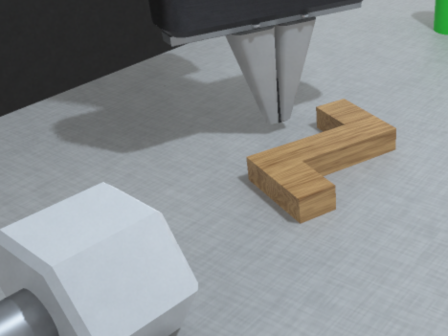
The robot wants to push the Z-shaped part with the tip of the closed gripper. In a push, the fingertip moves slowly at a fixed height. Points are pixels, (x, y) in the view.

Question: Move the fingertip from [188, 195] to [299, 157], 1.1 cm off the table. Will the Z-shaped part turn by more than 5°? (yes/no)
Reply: no

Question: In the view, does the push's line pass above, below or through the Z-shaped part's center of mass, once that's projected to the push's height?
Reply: Through it

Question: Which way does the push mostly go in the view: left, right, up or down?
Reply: right
